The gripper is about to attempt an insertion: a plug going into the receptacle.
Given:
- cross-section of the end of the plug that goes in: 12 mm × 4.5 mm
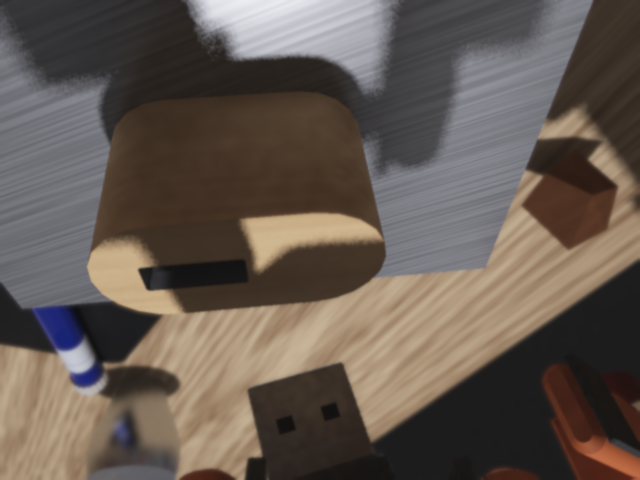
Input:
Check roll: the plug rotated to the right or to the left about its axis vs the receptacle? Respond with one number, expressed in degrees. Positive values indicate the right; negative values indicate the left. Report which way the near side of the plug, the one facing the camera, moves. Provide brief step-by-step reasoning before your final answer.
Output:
Across its tip, its midline runs from (247, 394) to (341, 368)
Matched to the receptacle, that would run from (247, 394) to (341, 368)
So it's rolled about 0°
Answer: 0

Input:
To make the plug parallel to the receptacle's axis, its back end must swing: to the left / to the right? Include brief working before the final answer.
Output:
Tip at (295, 381)
10 mm back along its center line: (319, 461)
If it were straight, that would be at (302, 464)
The difference has a component of 16.7 px to the right
At about 8.87 px/mm, that's 16.7 / 8.87 = 1.9 mm
Its back end leans asin(1.9 / 10) = 11° that way, so its tip points to the left
Answer: Left

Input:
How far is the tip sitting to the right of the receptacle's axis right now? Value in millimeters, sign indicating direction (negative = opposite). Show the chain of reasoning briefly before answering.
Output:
Tip at (295, 381), receptacle at (195, 275)
Gap along the axis ≈ 9.8 mm
Pushed straight in, it lands at (290, 312)
Its miss has a component of 93.6 px to the right
Scale that way ≈ 7.99 px/mm
Offset = 93.6 / 7.99 = 11.7 mm
Answer: 11.7

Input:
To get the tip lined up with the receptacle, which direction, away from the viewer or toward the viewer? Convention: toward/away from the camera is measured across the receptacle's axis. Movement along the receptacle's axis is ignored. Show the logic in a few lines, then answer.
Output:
Tip at (295, 381), receptacle at (195, 275)
Gap along the axis ≈ 9.8 mm
Pushed straight in, it lands at (290, 312)
Its miss has a component of 40.6 px away from the viewer
Scale that way ≈ 4.36 px/mm
Offset = 40.6 / 4.36 = 9.3 mm
Answer: Toward

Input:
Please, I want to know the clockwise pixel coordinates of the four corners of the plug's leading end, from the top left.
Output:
(246, 387), (342, 360), (341, 375), (249, 401)

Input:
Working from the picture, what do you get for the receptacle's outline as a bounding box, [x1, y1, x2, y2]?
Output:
[136, 258, 249, 291]

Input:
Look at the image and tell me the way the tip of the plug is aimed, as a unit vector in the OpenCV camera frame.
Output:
[-0.29, -0.75, 0.59]

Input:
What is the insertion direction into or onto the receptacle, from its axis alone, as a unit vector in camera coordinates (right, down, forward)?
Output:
[-0.10, -0.78, 0.62]
